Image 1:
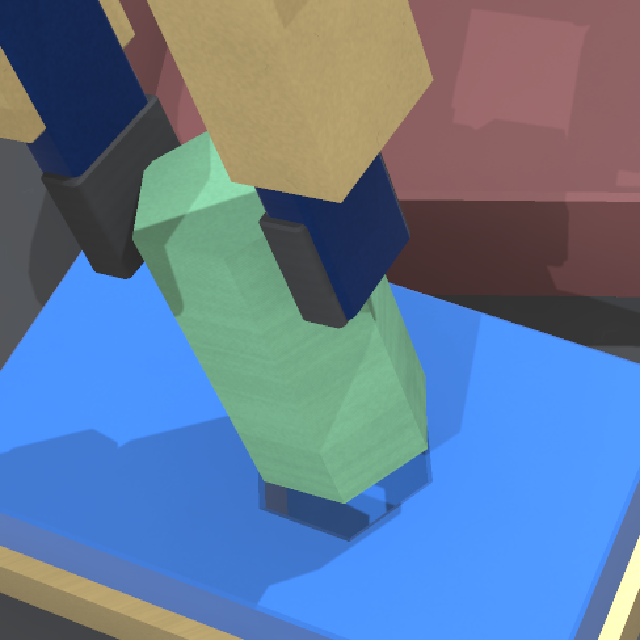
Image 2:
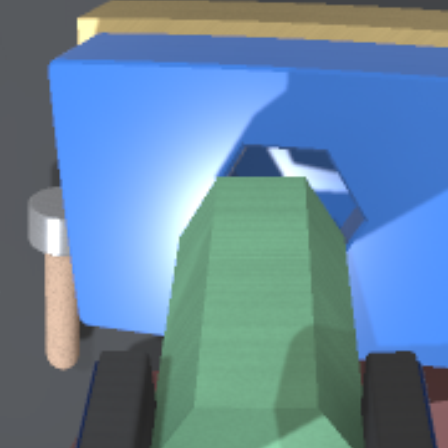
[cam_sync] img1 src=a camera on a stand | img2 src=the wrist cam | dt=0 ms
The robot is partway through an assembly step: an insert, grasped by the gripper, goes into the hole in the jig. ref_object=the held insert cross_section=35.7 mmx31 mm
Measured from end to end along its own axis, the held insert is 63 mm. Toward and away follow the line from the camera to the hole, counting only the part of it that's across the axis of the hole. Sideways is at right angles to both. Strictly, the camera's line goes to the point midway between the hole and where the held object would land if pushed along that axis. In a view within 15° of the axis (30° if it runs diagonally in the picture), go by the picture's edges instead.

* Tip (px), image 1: (346, 427)
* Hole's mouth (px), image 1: (343, 450)
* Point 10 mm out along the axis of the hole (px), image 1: (334, 427)
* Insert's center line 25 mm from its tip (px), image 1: (305, 340)
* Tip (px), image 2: (261, 237)
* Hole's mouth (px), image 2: (284, 214)
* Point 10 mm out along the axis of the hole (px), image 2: (275, 234)
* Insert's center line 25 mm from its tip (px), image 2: (260, 313)
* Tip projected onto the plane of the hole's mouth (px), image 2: (272, 214)
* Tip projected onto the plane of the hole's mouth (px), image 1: (356, 453)
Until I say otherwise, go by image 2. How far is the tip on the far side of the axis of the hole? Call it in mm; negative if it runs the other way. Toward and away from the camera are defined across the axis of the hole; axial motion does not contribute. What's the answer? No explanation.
1.3
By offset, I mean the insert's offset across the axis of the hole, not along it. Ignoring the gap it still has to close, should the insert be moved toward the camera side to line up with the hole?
Yes
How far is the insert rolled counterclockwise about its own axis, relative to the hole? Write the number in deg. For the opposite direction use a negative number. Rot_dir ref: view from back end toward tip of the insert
-1
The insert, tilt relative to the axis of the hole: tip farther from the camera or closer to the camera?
Closer
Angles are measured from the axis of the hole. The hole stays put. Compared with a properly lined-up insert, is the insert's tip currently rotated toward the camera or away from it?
The tip is rotated 3° toward the camera.
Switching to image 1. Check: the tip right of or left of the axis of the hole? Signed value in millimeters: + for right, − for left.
2.1
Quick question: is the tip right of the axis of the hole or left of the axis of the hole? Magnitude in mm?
2.1 mm right
